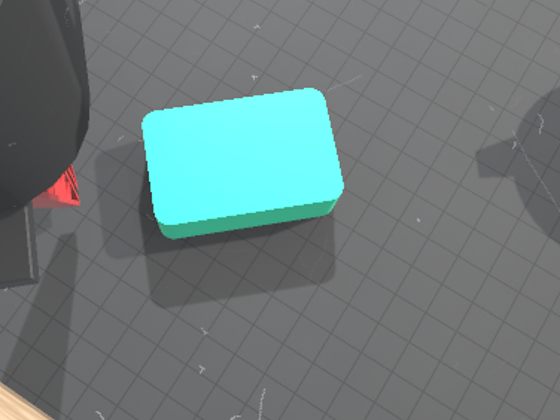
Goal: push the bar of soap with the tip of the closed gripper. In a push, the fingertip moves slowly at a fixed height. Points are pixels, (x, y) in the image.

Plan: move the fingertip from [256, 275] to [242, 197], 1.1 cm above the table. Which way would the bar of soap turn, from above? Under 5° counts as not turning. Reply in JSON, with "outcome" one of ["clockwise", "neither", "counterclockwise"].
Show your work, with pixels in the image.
In the image, it goes mostly up.
The center of mass is at [240, 164].
The push's line passes through the center of mass.
Pushing up, through the center of mass, slides it with almost no turn.
Answer: {"outcome": "neither"}
